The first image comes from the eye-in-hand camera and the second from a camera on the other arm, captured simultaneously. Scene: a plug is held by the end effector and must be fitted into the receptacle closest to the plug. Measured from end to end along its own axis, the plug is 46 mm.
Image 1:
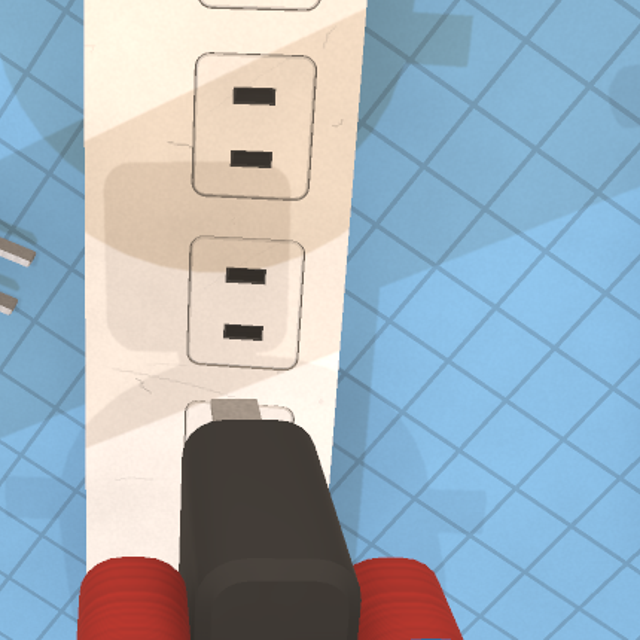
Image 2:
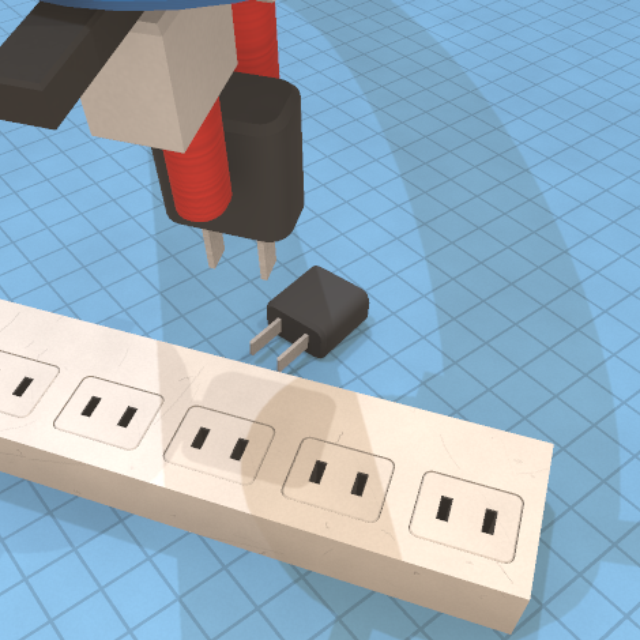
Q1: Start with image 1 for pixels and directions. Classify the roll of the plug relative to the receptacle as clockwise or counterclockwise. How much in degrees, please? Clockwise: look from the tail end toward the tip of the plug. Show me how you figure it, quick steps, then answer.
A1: Across its tip, its midline runs from (209, 442) to (254, 442)
Matched to the receptacle, that would run from (209, 442) to (254, 442)
So it's rolled about 0°
Answer: 0°
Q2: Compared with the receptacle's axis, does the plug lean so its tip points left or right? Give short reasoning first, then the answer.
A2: Tip at (231, 442)
30 mm back along its center line: (257, 583)
If it were straight, that would be at (220, 579)
The difference has a component of 36.7 px right
At about 8.95 px/mm, that's 36.7 / 8.95 = 4.1 mm
Its tail end leans asin(4.1 / 30) = 8° that way, so its tip points left
Answer: left
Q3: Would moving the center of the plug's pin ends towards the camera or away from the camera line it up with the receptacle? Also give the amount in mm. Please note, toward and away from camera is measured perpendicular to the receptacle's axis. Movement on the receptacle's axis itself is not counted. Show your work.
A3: Image 1: tip at (231, 442), receptacle at (244, 304)
Image 2: tip at (242, 265), receptacle at (219, 443)
Let g be the gap along the axis, d the offset away from image 1's camera, and s the offset to the right in image 1
s ≈ -0.3 mm
In image 1 it looks 19.3 mm out along the axis: 0.39 g + 0.92 d = 19.3
In image 2 it looks 40.2 mm out along the axis: 0.6 g + 0.37 d - 0.71 s = 40.2
Solving: g = 72.7 mm, d = -9.8 mm
Answer: away, 9.8 mm
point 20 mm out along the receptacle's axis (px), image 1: (241, 345)
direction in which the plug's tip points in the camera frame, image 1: [-0.01, -0.32, 0.95]
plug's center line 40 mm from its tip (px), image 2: (223, 118)
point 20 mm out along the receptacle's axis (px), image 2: (216, 401)
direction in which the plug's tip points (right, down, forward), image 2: [0.07, 0.55, 0.83]
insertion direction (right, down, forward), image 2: [0.01, 0.65, 0.76]
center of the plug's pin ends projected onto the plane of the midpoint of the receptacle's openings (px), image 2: (250, 452)
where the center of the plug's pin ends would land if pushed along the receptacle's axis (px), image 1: (246, 259)
